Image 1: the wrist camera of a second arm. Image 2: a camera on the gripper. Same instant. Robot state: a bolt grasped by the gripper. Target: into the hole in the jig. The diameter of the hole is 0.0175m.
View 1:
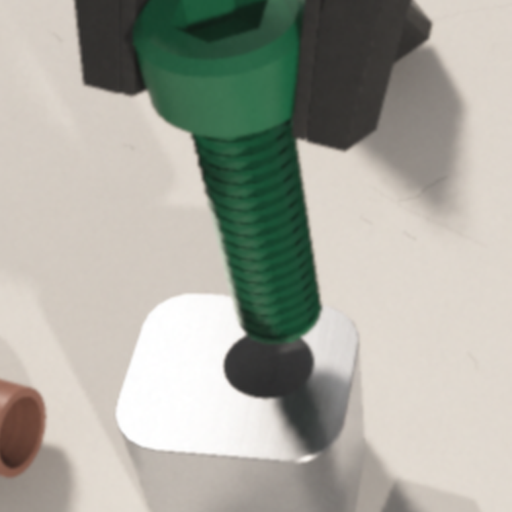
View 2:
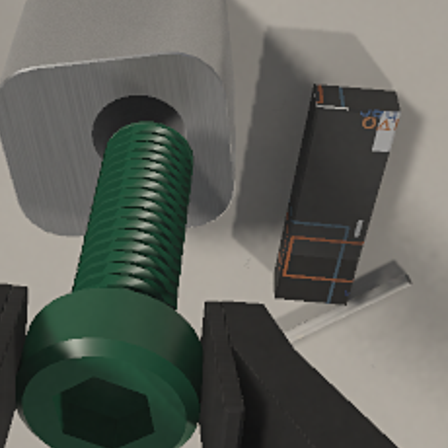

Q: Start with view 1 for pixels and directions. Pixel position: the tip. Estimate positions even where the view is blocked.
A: [279, 314]

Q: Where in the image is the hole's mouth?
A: [268, 363]

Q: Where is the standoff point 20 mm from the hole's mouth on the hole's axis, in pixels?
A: [255, 287]

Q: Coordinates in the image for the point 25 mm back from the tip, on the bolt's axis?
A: [258, 205]

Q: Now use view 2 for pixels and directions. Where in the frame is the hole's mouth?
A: [139, 136]

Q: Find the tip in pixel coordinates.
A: [148, 158]

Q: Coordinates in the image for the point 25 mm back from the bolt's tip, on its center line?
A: [132, 250]

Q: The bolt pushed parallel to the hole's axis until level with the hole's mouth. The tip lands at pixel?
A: [152, 123]

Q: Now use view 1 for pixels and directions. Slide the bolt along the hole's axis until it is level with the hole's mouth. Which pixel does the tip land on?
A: [285, 354]

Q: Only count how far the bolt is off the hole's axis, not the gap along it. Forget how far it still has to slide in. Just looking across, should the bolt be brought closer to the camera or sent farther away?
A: closer

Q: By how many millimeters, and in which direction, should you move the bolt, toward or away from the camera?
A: 1.6 mm toward the camera

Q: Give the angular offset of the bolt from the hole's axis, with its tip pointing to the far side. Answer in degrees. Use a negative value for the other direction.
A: -1

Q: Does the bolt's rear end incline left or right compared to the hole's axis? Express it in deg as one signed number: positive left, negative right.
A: 2

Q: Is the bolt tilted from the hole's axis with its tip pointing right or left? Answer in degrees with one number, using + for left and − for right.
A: -2

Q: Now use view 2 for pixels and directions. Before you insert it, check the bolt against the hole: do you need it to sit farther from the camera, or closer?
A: Farther

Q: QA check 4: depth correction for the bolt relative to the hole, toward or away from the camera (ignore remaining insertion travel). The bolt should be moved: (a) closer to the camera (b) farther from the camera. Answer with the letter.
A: b
